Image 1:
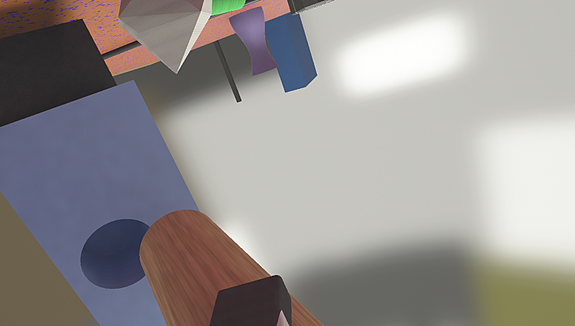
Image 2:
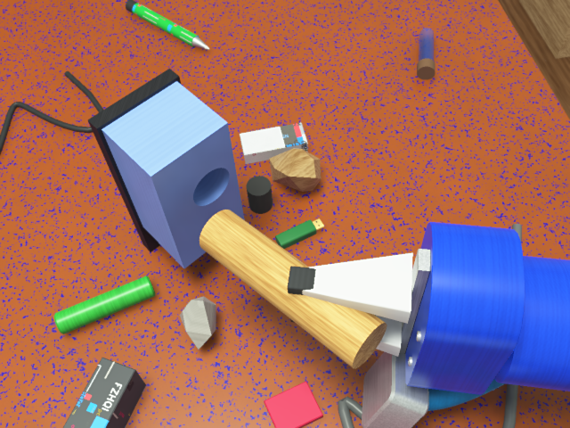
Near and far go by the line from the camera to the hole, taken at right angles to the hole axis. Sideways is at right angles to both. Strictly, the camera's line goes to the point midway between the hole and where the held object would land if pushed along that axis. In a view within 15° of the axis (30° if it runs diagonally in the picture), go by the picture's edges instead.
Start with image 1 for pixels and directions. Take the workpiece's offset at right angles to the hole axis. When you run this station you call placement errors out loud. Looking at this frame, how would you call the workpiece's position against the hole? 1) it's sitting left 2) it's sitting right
2
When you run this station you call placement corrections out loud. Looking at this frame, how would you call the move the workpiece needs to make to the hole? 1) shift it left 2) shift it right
1
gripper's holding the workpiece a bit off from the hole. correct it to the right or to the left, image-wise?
to the left
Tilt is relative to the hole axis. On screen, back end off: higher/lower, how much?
Lower, 5°
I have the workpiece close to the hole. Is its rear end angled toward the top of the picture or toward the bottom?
Bottom
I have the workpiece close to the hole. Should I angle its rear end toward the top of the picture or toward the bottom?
Top
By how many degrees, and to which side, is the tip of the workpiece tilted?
3° to the right
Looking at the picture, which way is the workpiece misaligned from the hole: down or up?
Up
